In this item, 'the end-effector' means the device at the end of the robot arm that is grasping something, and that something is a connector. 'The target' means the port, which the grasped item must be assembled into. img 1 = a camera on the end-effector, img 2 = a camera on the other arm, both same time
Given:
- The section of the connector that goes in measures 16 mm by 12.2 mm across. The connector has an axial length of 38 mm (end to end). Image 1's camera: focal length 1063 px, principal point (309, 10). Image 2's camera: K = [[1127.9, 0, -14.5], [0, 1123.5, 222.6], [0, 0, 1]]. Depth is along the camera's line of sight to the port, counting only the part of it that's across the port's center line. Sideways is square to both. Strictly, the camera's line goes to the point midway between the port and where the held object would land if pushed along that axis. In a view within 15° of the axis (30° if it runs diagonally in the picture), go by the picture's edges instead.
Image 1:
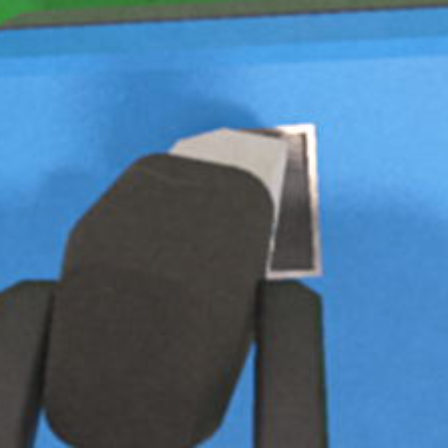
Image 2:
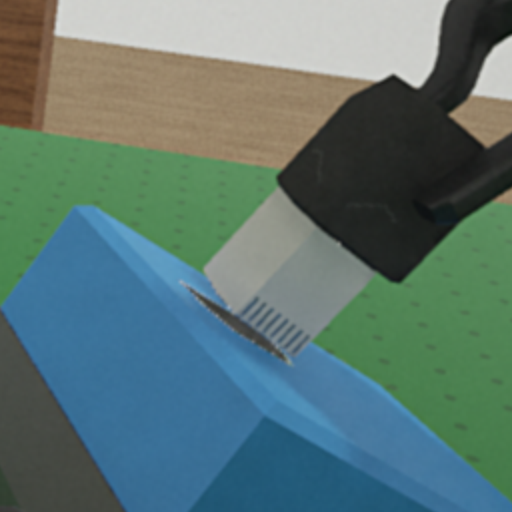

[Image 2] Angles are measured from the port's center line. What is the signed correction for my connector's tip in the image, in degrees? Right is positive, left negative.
5°
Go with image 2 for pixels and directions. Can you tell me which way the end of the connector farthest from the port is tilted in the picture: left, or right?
Right
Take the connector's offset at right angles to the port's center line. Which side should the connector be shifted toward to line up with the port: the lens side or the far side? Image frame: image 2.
the far side
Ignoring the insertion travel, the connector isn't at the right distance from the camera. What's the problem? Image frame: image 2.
It's too close to the camera.
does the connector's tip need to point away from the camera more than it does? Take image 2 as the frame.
no
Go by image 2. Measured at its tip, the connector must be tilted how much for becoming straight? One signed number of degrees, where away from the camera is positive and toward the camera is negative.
-5°
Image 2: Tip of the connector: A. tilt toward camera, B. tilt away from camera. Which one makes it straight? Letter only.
A
